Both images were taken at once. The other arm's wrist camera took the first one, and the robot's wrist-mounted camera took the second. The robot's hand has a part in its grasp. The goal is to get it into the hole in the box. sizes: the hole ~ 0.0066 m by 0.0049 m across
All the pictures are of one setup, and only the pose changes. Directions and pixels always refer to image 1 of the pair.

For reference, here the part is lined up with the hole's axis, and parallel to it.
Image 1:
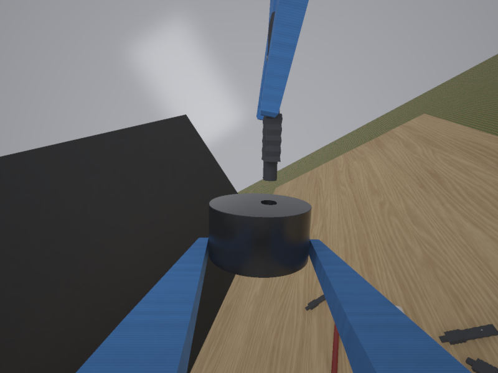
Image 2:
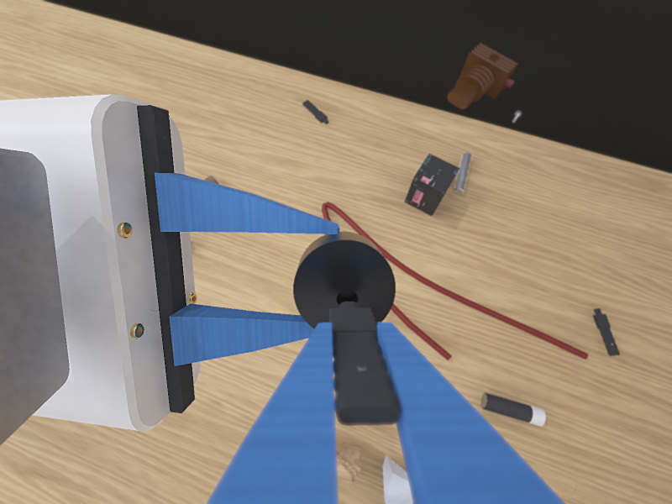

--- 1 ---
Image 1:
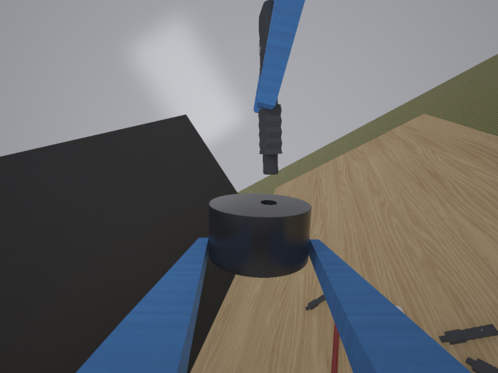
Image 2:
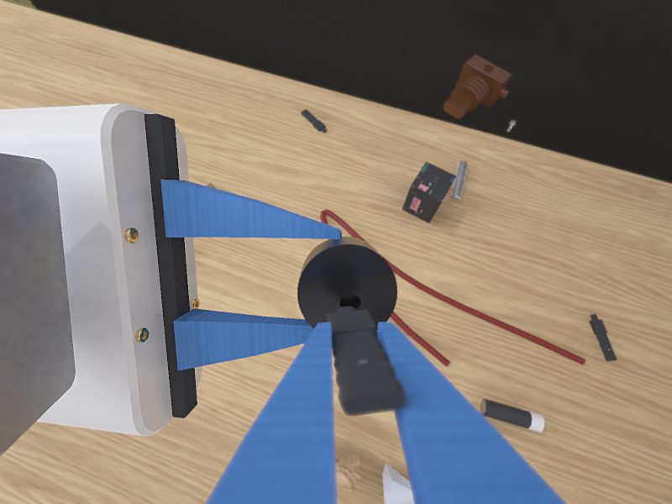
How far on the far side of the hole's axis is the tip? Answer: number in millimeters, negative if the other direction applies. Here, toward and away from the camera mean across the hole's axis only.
-2

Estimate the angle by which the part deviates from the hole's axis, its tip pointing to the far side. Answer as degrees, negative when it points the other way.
-1

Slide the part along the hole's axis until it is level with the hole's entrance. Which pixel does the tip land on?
(269, 203)

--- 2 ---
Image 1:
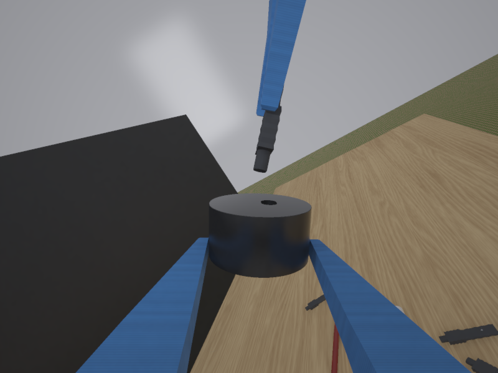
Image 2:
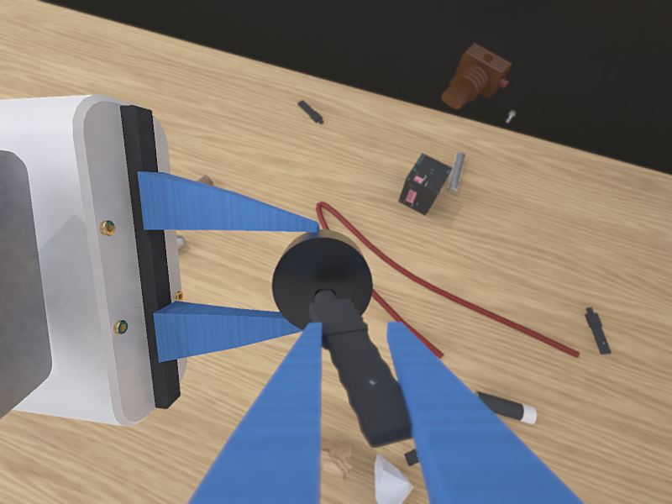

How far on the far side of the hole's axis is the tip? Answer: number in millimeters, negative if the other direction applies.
0

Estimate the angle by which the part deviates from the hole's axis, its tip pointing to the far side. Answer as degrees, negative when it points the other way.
-16

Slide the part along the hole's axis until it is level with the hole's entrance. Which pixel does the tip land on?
(258, 202)

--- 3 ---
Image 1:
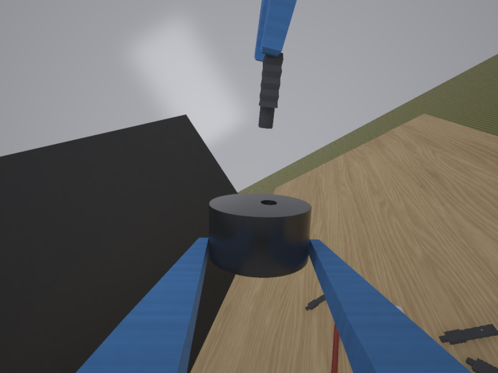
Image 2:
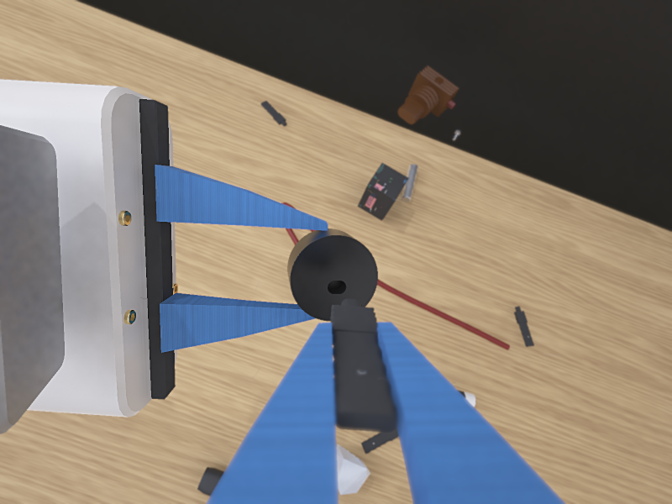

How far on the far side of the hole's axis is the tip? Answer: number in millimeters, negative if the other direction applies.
-1

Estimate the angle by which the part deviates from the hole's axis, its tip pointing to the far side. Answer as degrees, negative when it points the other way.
+10

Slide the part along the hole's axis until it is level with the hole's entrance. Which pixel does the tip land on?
(262, 202)

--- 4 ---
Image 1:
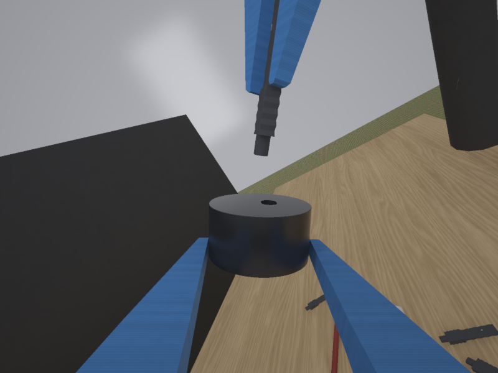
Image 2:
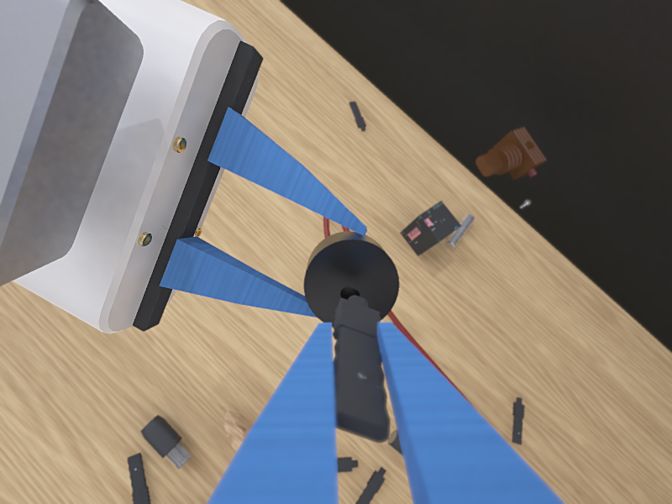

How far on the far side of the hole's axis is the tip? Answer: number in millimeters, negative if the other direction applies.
-1

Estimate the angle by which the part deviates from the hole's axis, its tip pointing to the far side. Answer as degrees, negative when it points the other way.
+2

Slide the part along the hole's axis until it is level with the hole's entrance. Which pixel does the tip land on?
(259, 202)

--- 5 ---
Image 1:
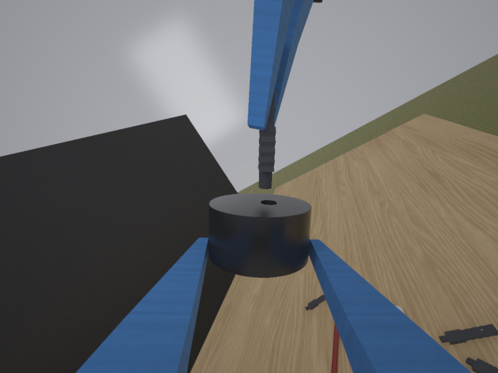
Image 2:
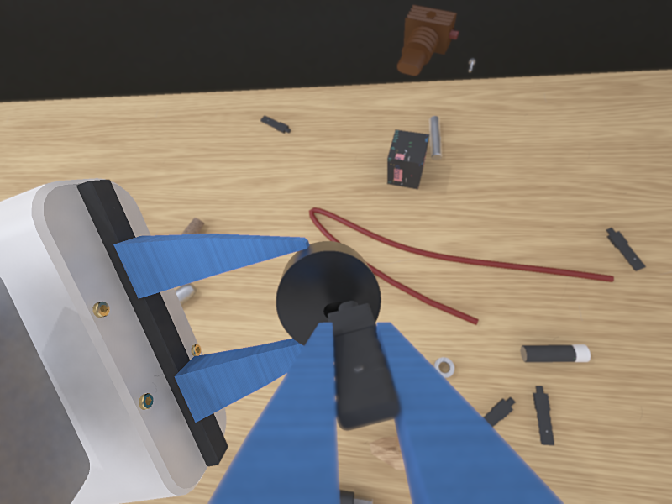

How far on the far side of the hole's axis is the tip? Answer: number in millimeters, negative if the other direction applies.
+4

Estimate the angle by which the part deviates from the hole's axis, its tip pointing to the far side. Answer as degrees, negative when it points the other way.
+2

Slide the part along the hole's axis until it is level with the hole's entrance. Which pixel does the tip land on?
(264, 199)
